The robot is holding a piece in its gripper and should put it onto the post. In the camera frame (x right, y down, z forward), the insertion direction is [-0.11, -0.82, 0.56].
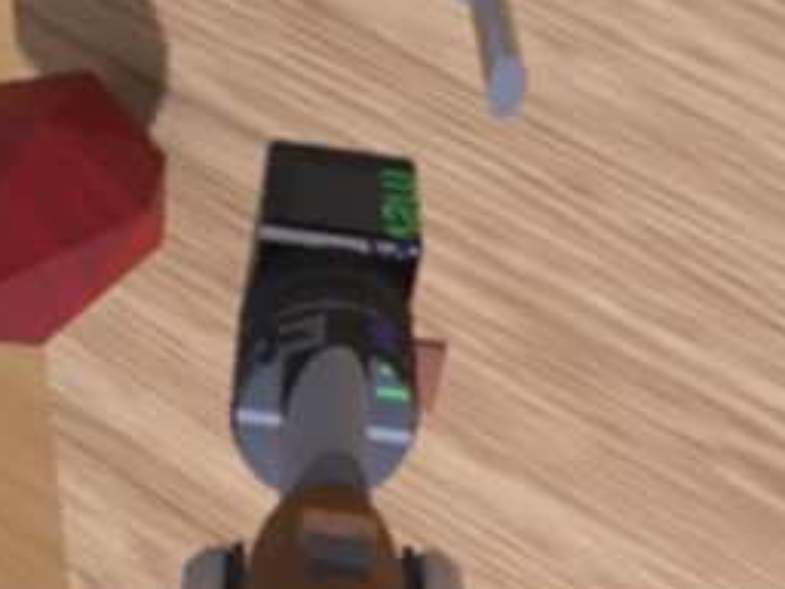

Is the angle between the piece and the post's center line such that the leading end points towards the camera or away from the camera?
Away

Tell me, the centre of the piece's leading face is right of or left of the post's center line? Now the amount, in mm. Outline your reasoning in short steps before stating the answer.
Leading end at [326, 240], post at [507, 88]
Gap along the axis ≈ 15.8 mm
Pushed straight on, it lands at [310, 108]
Its miss has a component of 197.6 px left
Scale that way ≈ 9.82 px/mm
Offset = 197.6 / 9.82 = 20.1 mm
So: 20.1 mm left

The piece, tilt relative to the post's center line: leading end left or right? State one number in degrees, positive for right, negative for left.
2

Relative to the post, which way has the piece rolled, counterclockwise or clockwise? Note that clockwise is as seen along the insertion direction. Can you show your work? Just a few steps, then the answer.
Across its leading end, its midline runs from [253, 230] to [398, 250]
Matched to the post, that would run from [252, 243] to [400, 237]
So it's rolled about 12° clockwise
So: Clockwise

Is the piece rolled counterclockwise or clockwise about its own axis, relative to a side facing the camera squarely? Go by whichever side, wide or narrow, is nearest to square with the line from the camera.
Clockwise
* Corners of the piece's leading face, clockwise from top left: [268, 135], [418, 156], [380, 339], [238, 319]
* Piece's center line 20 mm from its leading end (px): [325, 355]
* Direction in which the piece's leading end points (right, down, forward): [0.00, -0.46, 0.89]
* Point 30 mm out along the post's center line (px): [559, 347]
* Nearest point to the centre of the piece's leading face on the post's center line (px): [533, 218]
